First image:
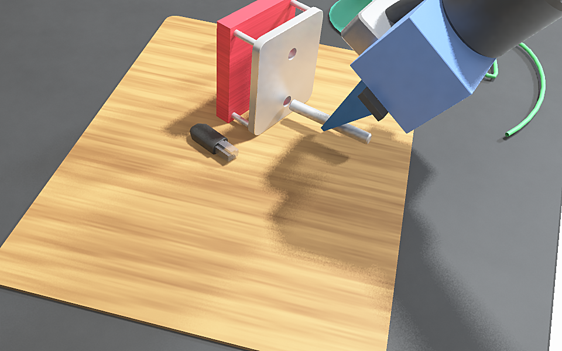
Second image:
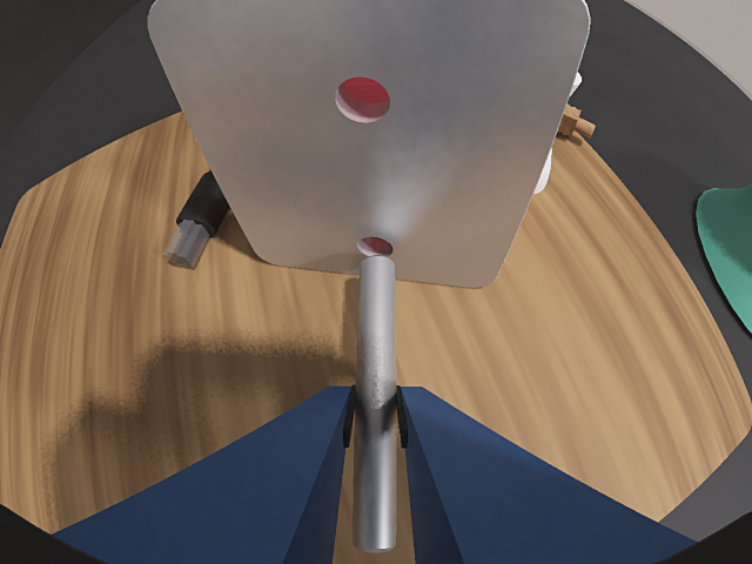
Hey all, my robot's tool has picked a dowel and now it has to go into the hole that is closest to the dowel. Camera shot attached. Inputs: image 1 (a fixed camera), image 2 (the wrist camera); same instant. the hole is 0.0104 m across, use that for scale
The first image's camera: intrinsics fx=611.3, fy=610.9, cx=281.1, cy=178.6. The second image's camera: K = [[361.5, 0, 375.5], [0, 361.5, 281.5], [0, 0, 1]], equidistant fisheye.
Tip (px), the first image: [291, 104]
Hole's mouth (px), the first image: [287, 101]
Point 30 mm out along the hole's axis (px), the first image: [314, 117]
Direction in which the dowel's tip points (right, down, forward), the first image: [-0.85, -0.42, 0.31]
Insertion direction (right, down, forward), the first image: [-0.76, -0.50, 0.41]
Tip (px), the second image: [377, 262]
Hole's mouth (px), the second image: [375, 247]
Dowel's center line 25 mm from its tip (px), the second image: [376, 346]
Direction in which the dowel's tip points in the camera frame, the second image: [0.01, -0.87, 0.49]
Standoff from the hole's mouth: 4 mm
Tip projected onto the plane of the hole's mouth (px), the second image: [379, 251]
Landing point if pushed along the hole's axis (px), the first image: [287, 102]
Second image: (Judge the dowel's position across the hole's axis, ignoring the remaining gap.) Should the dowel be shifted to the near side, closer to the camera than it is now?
Yes
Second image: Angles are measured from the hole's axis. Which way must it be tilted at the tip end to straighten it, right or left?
right
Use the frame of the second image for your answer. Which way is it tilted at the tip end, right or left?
left
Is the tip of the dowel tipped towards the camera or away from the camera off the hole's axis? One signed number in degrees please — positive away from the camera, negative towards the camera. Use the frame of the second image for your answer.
+1
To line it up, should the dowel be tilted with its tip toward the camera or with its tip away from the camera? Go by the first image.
Tilt it 6° with its tip away from the camera.
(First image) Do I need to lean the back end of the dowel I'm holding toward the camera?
Yes.
